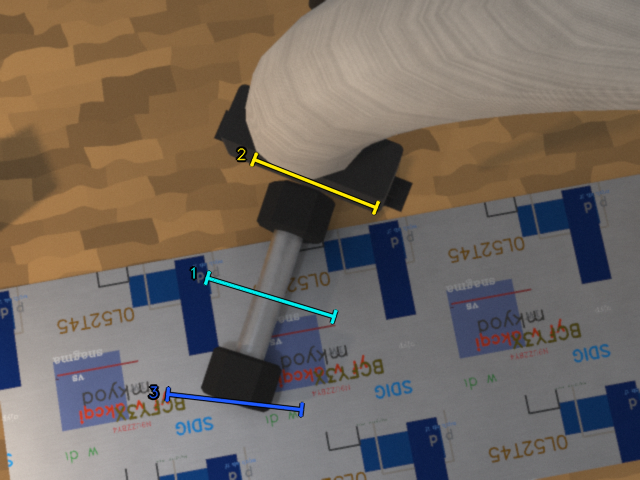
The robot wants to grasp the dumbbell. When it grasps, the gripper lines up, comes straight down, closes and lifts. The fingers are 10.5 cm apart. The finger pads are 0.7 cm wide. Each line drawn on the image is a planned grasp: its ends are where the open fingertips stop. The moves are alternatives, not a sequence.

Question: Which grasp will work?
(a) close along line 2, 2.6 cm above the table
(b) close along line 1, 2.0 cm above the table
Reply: (b)
